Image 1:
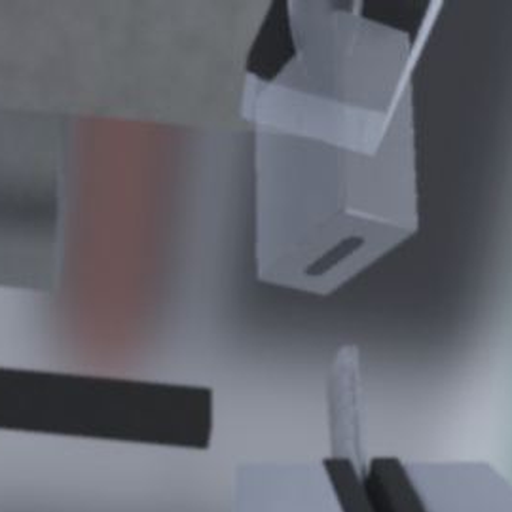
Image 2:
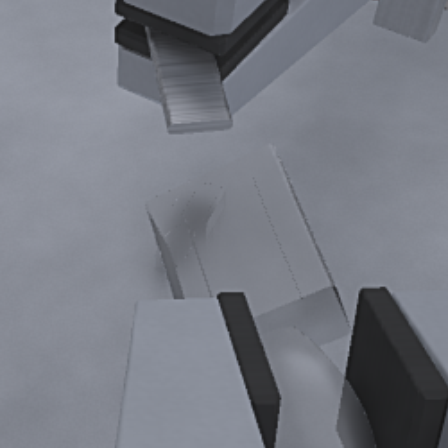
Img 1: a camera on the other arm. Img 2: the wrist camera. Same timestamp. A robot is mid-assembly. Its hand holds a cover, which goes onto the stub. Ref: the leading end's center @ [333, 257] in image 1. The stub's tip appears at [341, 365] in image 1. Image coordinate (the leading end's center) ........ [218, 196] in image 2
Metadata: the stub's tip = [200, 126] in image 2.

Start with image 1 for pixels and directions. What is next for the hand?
Swing the cover's back end 2 deg left and 4 deg away from the camera, pivoting on its leading end. Roll it 24 deg clockwise, as seen from its back end. Then guide it straight on.
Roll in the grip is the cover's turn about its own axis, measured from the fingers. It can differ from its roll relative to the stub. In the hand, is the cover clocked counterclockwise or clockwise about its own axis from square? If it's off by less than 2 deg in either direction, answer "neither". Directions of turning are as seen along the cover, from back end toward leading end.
Counterclockwise
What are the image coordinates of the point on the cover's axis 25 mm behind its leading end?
[327, 22]
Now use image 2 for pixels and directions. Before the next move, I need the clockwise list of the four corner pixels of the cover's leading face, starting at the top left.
[142, 200], [272, 139], [292, 193], [169, 248]
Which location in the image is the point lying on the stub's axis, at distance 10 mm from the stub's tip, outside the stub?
[216, 189]
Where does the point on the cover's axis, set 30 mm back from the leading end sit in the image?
[303, 428]
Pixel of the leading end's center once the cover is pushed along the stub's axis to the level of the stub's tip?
[200, 127]
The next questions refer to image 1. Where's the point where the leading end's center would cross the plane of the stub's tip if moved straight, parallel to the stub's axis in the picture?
[341, 364]
